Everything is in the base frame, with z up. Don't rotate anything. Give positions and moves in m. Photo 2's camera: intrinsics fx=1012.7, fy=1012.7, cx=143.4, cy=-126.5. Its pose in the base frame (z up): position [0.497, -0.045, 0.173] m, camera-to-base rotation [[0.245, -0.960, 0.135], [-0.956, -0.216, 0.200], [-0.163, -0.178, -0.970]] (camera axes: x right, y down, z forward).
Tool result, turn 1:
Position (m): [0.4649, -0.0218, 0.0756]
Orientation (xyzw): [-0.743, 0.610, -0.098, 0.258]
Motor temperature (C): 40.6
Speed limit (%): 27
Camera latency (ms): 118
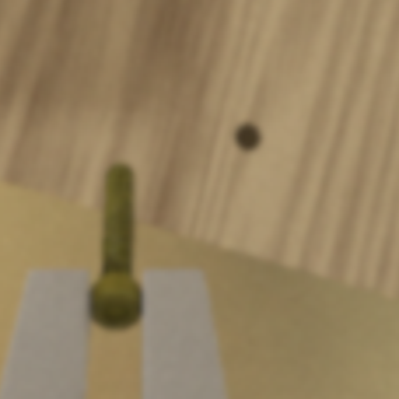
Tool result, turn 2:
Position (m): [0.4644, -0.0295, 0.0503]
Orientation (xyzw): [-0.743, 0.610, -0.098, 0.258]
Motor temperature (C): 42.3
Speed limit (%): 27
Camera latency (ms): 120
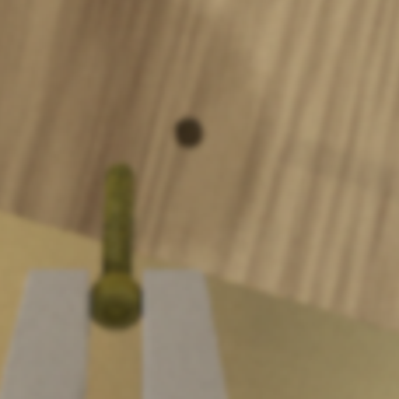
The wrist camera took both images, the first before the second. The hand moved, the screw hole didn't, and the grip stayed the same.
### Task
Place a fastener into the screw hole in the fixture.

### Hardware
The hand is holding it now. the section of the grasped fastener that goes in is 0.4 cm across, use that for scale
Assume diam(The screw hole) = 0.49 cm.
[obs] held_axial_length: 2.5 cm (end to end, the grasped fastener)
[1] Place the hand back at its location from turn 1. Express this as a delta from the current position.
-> [0.0005, 0.0077, 0.0253]
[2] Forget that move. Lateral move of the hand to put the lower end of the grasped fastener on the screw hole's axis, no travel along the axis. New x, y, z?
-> [0.4704, -0.0354, 0.0503]
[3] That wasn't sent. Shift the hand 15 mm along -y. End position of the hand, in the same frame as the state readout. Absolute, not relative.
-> [0.4644, -0.0445, 0.0503]
